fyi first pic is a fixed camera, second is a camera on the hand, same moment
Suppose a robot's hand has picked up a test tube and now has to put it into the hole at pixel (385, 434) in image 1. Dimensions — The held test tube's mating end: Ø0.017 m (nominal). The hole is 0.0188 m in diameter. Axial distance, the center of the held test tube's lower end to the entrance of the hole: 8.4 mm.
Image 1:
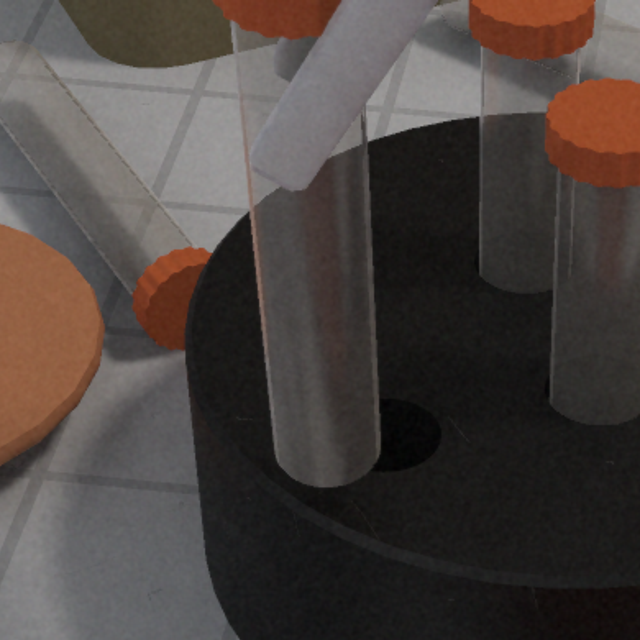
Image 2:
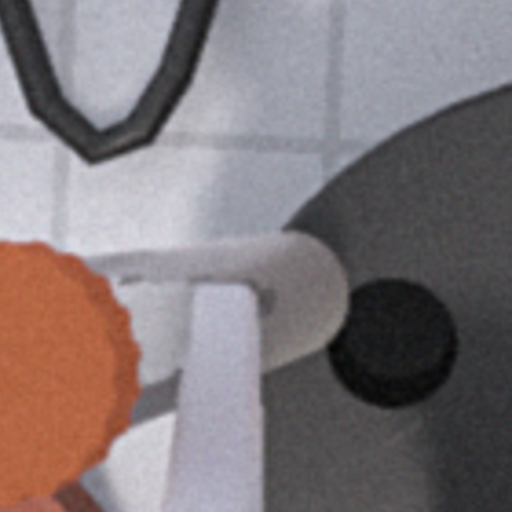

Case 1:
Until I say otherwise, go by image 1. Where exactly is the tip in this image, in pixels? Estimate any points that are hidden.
(328, 449)
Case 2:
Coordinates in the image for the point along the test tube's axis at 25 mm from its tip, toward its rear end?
(320, 346)
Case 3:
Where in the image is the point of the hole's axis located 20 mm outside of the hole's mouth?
(382, 341)
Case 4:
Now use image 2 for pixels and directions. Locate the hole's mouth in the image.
(391, 343)
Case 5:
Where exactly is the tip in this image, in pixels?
(288, 293)
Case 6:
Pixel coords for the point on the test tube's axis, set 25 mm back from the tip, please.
(240, 306)
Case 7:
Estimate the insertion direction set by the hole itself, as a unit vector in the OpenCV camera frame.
[0.05, -0.03, 1.00]
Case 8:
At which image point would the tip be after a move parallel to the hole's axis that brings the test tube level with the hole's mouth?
(292, 290)
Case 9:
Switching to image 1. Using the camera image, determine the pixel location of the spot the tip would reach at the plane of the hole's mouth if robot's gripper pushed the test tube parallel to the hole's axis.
(330, 487)
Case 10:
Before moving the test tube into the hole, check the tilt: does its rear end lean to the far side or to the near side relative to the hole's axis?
near side
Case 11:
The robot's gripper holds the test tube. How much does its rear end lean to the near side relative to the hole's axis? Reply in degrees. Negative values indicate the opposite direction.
9
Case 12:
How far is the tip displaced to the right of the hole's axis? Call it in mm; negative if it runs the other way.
-9.5
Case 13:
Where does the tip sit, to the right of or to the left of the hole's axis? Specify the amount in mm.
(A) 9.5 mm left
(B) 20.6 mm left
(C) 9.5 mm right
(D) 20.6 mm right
A
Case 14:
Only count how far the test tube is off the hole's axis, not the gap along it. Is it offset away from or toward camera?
Toward
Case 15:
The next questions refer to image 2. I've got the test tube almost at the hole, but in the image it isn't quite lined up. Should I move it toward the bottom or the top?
bottom
